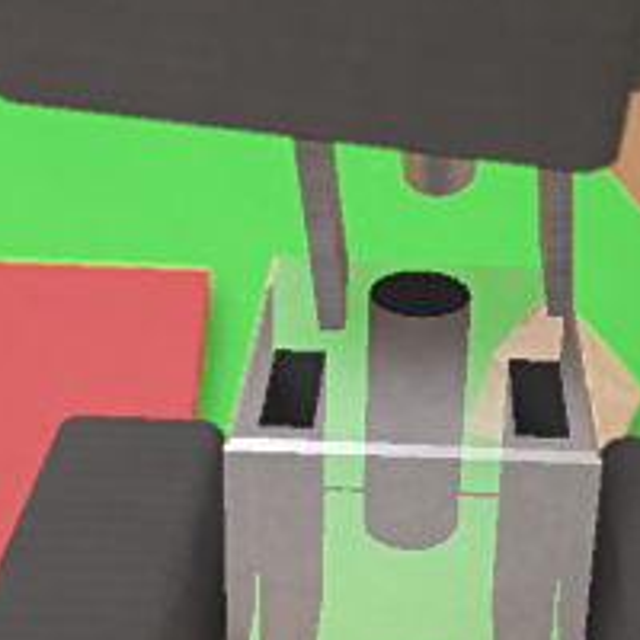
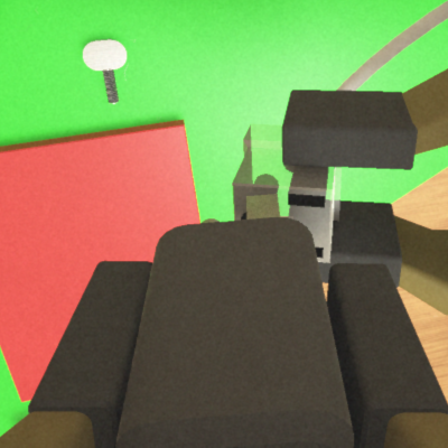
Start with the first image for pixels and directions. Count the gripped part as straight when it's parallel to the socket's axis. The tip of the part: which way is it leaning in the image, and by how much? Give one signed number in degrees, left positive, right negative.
-6°

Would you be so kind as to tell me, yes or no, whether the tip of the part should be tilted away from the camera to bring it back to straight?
No

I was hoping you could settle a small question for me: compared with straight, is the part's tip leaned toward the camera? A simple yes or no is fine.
No

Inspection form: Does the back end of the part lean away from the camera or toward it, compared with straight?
The back end leans 13° toward the camera.

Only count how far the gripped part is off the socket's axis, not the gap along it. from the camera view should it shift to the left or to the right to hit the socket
to the left

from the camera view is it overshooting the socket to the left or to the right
to the right

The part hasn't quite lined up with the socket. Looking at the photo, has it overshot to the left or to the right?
It has overshot to the right.

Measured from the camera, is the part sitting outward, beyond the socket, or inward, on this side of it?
Outward

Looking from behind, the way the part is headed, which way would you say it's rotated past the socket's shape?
Counterclockwise.

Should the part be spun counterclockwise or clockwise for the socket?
Clockwise
